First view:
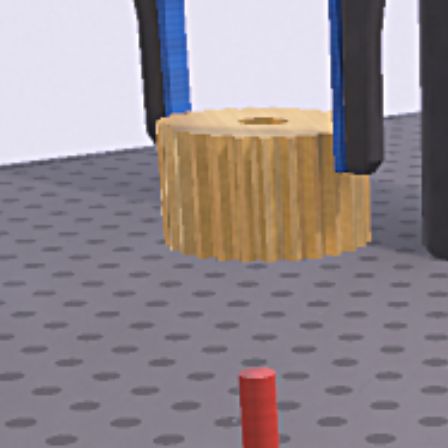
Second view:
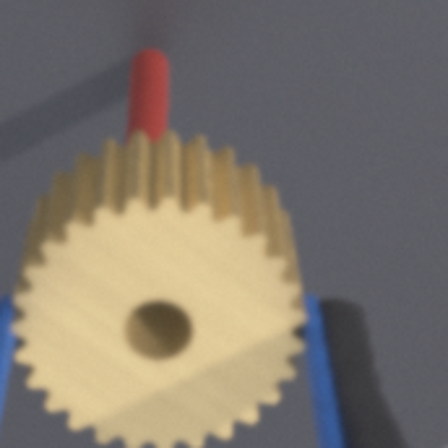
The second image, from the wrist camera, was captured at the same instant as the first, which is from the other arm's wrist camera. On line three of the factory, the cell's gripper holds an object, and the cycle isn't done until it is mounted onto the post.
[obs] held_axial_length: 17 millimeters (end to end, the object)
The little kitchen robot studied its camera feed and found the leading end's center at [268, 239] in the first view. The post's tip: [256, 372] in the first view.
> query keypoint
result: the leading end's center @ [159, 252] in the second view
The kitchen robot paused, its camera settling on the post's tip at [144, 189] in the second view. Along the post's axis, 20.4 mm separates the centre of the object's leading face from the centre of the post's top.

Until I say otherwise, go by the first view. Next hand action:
Move the object 3 mm to the left. Then push it straight on.
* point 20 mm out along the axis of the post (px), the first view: [249, 242]
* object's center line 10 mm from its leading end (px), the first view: [265, 170]
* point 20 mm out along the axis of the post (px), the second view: [140, 265]
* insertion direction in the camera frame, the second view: [0.00, -0.42, 0.91]
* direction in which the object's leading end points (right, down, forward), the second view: [0.00, -0.42, 0.91]
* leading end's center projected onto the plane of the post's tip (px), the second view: [161, 176]
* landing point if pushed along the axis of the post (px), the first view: [275, 372]
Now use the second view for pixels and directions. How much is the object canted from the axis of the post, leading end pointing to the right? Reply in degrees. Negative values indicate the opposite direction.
0
